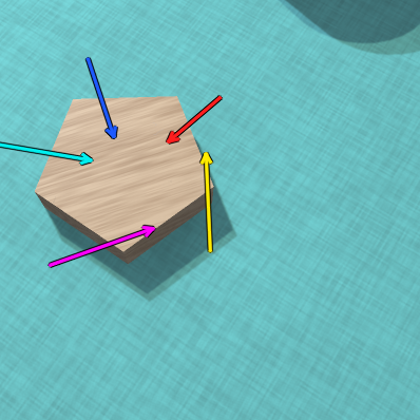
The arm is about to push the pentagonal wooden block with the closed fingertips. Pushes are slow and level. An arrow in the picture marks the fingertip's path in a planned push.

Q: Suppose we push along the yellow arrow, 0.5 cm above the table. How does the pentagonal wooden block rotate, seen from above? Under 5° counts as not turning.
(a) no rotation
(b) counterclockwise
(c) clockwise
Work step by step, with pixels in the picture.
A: The push goes from [210, 250] to [206, 154].
In the picture, it goes mostly up.
The center of mass is at [126, 171]. Projected to the push's height, it's at [127, 175].
The push's line passes right of the center of mass.
Pushing up, right of the center of mass, turns it counterclockwise.
Answer: b
